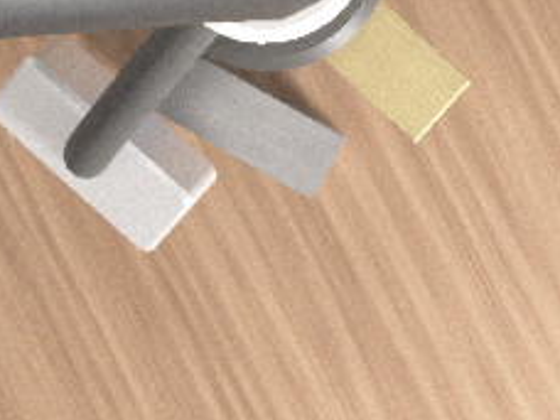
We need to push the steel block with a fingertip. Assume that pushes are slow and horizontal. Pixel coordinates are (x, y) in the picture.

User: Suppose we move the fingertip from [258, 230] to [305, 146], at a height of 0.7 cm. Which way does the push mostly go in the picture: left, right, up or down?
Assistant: up

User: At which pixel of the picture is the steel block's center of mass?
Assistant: [244, 119]

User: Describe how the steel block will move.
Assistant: It slides, and turns counterclockwise by about 25° (seen from above).
